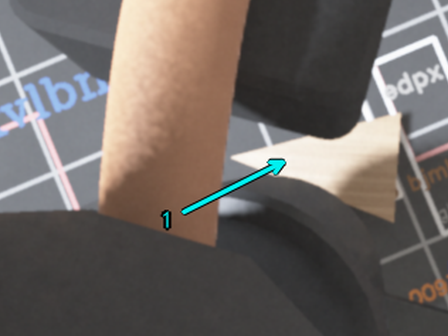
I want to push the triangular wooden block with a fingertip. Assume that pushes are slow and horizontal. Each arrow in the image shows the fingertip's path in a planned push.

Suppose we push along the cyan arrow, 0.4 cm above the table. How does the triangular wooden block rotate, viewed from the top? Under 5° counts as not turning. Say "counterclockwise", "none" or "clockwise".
clockwise
